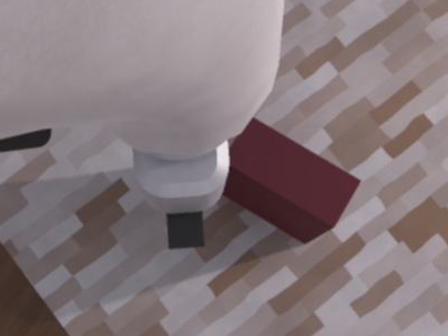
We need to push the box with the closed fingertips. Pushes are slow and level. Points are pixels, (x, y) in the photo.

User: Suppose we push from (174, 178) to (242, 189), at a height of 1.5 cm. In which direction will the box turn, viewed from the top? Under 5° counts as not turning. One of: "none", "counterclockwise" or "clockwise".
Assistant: none
